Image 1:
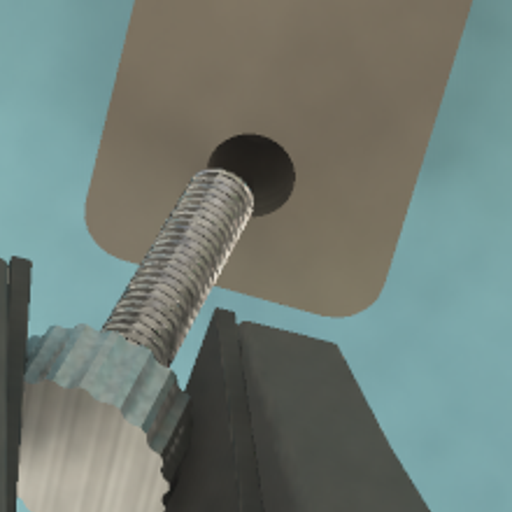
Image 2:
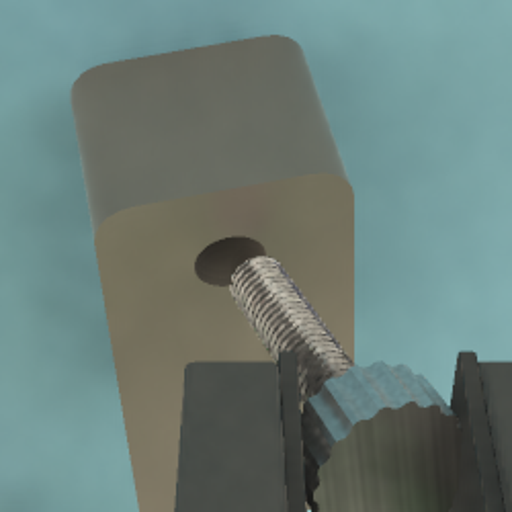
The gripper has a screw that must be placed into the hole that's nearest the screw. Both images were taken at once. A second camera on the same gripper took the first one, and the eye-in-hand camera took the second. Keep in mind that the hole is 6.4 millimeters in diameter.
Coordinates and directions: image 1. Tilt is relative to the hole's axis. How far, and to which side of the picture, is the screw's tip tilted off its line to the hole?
11° to the right
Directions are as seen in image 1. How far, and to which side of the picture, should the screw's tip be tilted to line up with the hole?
11° to the left
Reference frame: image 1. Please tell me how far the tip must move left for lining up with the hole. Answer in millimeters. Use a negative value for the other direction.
-1.7
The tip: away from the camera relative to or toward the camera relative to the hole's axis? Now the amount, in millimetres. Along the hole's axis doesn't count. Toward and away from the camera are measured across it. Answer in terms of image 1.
0.7 mm away
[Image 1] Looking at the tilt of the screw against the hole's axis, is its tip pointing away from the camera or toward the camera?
Toward
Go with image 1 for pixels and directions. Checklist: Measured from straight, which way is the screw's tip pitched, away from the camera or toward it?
The tip is pitched 17° toward the camera.
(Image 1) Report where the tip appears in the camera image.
(221, 195)
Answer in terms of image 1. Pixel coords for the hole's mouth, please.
(250, 175)
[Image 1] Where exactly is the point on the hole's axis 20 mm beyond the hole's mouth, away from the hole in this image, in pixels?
(225, 297)
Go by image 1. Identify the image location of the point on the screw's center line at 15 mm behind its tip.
(144, 331)
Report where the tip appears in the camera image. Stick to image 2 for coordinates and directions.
(256, 280)
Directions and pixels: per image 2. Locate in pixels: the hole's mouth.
(230, 261)
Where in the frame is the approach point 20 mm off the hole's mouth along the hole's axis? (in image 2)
(282, 462)
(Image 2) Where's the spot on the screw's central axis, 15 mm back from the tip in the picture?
(326, 380)
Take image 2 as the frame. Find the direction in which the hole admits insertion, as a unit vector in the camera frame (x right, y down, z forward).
[-0.18, -0.61, 0.77]
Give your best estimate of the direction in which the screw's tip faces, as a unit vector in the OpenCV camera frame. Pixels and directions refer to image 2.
[-0.32, -0.31, 0.89]
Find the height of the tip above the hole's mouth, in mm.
3.1
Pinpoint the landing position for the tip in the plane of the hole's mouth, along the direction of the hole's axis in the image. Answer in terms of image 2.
(248, 252)
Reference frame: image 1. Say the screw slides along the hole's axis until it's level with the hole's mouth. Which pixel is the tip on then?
(225, 179)
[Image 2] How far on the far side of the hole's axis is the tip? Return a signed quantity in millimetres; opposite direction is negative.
-0.6
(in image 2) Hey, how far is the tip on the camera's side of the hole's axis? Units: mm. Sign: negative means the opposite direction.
0.6
